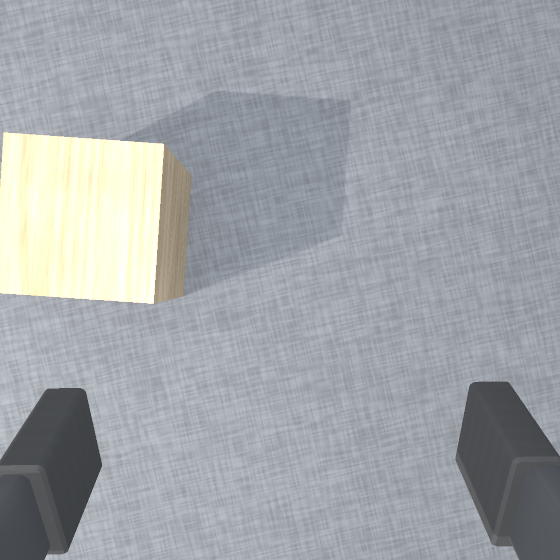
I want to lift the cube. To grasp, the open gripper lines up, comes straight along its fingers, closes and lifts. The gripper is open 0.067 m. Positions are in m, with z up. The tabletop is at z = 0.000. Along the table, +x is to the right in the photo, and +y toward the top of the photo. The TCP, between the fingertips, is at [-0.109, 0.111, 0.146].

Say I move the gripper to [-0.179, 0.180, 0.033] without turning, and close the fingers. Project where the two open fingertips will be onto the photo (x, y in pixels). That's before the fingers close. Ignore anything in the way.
[21, 172] and [186, 170]

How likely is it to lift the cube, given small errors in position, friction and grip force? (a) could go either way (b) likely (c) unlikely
b
